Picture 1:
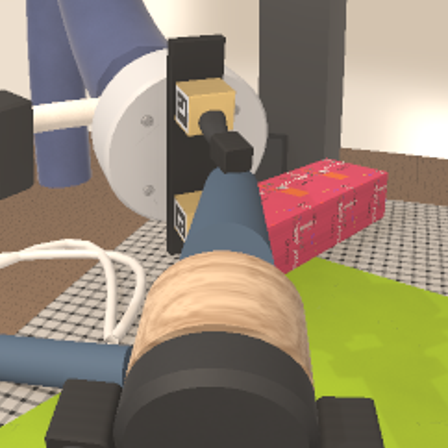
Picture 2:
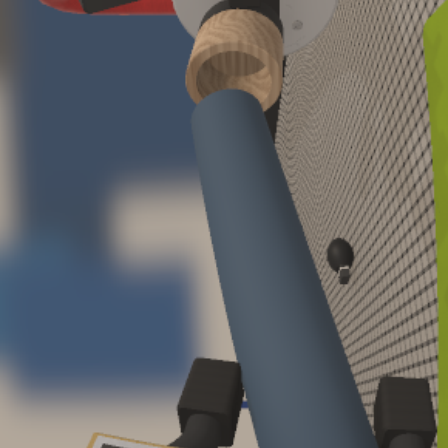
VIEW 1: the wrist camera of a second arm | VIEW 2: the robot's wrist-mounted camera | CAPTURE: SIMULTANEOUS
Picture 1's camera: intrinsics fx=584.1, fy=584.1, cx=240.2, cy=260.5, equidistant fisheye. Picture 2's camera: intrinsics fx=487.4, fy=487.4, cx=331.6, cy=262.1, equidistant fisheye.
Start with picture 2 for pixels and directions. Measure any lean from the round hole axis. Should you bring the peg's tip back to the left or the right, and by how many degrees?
The right, 13.2°

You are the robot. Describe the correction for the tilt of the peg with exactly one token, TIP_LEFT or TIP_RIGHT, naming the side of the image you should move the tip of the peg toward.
TIP_RIGHT
